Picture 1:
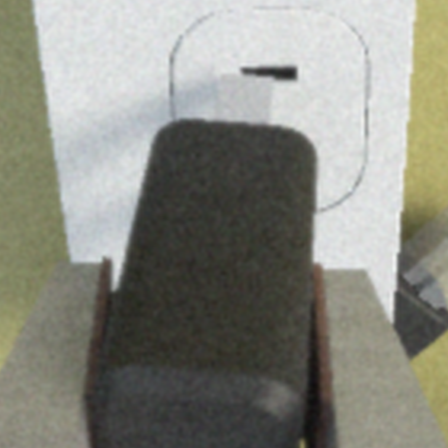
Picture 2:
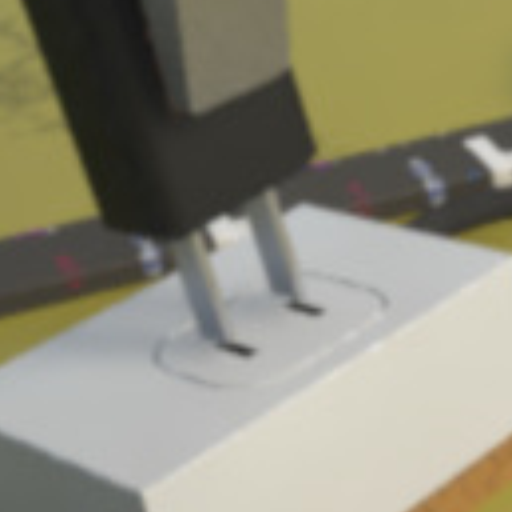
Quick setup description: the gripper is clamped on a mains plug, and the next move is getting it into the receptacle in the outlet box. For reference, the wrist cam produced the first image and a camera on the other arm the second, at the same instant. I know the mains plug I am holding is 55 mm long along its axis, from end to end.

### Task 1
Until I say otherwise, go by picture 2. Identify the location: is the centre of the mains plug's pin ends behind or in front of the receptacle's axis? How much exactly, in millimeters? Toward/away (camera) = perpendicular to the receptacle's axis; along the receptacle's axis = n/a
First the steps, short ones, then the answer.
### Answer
Picture 2: leading end at (255, 317), receptacle at (271, 328)
Picture 1: leading end at (245, 121), receptacle at (270, 118)
Let g be the gap along the axis, d the offset away from picture 2's camera, and s the offset to the right in picture 2
s ≈ -1.7 mm
In picture 2 it looks 1.8 mm out along the axis: 0.9 g + 0.43 d = 1.8
In picture 1 it looks 0.3 mm out along the axis: 0.52 g - 0.53 d - 0.67 s = 0.3
Solving: g = 0.8 mm, d = 2.4 mm
So: 2.4 mm behind

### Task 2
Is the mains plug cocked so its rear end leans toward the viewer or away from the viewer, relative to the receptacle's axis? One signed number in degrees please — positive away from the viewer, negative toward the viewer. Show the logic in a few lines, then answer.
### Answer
Leading end at (255, 317)
30 mm back along its center line: (187, 114)
If it were straight, that would be at (210, 111)
The difference has a component of 2.4 px away from the viewer
At about 2.46 px/mm, that's 2.4 / 2.46 = 1.0 mm
Its rear end leans asin(1.0 / 30) = 2° that way, so its leading end points toward the viewer
So: 2

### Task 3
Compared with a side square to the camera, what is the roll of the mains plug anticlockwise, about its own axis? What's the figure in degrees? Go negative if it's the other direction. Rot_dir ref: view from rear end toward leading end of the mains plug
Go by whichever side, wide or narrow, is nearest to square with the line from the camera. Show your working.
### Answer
Across its leading end, its midline runs from (215, 342) to (294, 293)
Square to the camera, that would run from (205, 334) to (305, 301)
So it's rolled about 30° anticlockwise
So: 30

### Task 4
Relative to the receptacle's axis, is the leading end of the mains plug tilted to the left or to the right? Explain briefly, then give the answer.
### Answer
Leading end at (255, 317)
30 mm back along its center line: (187, 114)
If it were straight, that would be at (210, 111)
The difference has a component of 23.9 px to the left
At about 7.8 px/mm, that's 23.9 / 7.8 = 3.1 mm
Its rear end leans asin(3.1 / 30) = 6° that way, so its leading end points to the right
So: Right

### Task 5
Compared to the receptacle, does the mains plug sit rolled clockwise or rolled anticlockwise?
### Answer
Clockwise

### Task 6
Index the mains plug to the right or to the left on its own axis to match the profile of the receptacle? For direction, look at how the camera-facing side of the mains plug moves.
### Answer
Right

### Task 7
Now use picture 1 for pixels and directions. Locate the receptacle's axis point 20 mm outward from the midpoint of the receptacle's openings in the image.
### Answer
(274, 213)

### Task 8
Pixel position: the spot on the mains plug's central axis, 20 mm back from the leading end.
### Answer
(231, 226)

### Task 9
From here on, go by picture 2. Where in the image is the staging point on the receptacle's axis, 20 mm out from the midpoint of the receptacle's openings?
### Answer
(242, 192)

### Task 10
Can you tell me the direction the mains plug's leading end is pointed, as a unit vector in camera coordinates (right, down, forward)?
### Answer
[0.25, 0.88, 0.40]

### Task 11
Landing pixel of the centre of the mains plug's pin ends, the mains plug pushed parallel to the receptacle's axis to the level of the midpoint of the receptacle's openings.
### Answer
(256, 323)

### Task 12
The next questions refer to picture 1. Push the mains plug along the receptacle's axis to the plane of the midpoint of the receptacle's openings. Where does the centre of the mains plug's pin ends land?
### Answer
(245, 118)

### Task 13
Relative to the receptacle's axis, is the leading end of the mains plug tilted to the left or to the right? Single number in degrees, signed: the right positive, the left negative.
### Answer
5

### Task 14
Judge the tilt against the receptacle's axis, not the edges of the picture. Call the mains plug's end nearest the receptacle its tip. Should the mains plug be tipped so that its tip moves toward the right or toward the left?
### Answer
Its tip should move toward the left.
